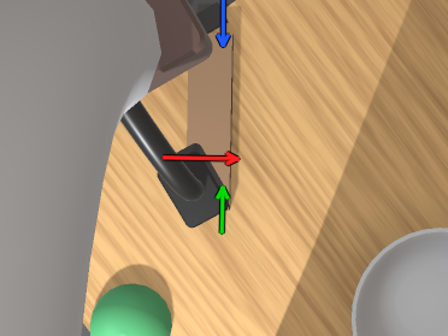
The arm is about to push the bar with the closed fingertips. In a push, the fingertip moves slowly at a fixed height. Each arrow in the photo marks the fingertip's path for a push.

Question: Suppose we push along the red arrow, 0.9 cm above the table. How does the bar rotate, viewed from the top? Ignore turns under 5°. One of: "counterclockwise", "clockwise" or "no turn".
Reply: counterclockwise
